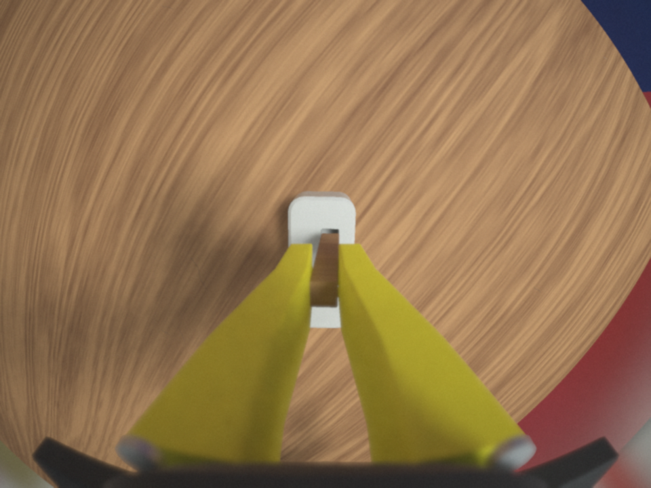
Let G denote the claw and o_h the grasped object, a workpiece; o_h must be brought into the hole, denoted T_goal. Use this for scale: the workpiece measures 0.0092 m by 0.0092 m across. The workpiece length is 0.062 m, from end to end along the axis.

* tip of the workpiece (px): (330, 242)
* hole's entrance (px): (329, 237)
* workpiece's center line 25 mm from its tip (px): (328, 257)
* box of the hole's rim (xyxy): [320, 228, 339, 246]
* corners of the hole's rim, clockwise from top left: (321, 228), (339, 229), (338, 246), (320, 245)
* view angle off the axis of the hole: 15°
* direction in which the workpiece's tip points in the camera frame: [0.05, -0.28, 0.96]
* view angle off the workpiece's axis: 16°
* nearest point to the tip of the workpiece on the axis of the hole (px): (330, 241)
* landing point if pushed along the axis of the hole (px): (330, 237)
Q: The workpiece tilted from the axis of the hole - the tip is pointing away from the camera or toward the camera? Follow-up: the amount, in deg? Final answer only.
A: 0°
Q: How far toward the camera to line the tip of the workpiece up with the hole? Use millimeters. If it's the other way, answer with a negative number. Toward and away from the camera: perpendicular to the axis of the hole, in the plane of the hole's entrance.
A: 0.1
